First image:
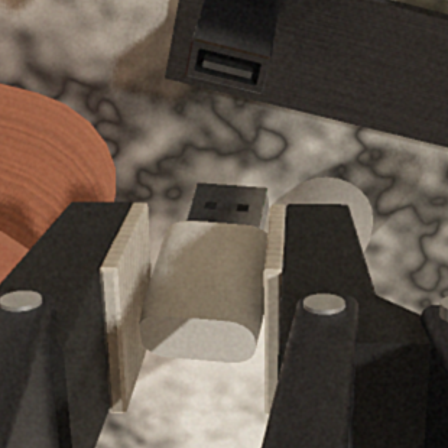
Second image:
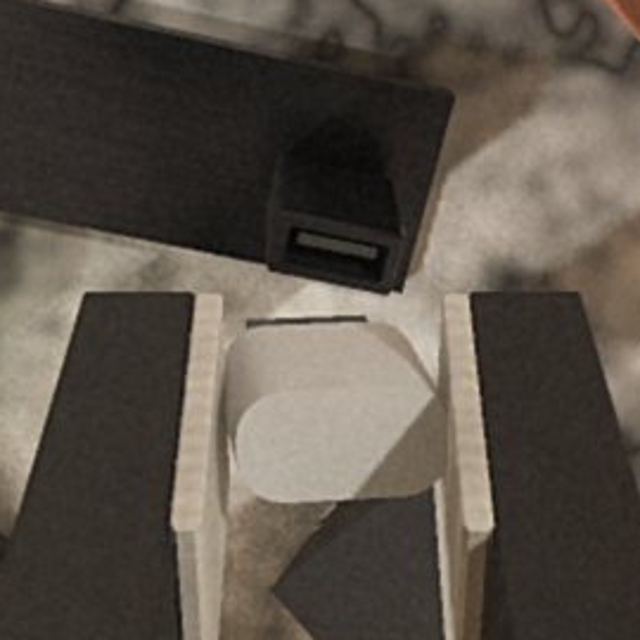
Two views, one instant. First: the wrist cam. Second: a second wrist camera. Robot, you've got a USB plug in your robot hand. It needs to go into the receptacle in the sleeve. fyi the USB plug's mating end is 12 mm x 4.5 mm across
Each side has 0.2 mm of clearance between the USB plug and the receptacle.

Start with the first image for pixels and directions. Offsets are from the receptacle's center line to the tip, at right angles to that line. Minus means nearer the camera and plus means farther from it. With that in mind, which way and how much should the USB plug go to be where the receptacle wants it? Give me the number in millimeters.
-4.6 mm
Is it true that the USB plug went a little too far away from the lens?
Yes
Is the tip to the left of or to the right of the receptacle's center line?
Right
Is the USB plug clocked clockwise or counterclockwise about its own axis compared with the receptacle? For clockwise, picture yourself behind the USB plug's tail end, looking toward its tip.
Counterclockwise
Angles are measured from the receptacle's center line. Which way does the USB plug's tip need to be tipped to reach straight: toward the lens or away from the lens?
Away from the lens, by 10°.
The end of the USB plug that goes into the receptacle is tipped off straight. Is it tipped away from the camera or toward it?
toward
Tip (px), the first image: (233,194)
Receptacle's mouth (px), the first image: (227,67)
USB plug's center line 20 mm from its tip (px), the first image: (211,279)
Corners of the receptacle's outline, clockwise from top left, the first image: (198,47), (261,63), (256,86), (193,70)
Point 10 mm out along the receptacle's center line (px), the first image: (222,90)
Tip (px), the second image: (306,338)
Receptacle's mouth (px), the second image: (336,254)
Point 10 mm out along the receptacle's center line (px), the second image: (339,286)
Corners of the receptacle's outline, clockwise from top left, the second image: (290,225), (390,246), (380,283), (281,263)
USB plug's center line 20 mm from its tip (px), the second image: (327,398)
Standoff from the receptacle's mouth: 37.0 mm
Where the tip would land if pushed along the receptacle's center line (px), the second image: (298,211)
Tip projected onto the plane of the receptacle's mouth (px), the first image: (251,94)
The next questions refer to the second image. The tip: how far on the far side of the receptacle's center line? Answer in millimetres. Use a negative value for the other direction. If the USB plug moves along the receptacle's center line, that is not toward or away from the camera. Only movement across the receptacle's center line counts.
-6.0
